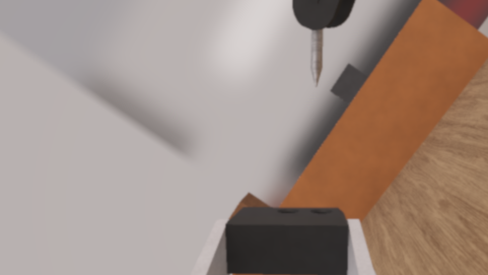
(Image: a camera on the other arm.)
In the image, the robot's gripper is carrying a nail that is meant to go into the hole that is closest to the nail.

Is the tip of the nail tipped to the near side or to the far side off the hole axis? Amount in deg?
4 degrees to the near side
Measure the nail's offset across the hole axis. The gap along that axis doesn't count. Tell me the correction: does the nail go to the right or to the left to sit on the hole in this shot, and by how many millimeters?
To the right, 2 millimeters
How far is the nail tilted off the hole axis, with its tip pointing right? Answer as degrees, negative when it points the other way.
-1
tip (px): x=316, y=86
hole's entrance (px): x=321, y=211
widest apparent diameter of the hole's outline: 18 px
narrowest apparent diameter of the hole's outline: 3 px
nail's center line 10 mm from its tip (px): x=316, y=56
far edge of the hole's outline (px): x=321, y=209
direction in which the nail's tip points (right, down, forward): [-0.02, 0.99, 0.10]
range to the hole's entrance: 13.9 cm
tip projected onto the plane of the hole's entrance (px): x=315, y=210
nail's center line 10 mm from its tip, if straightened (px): x=316, y=56
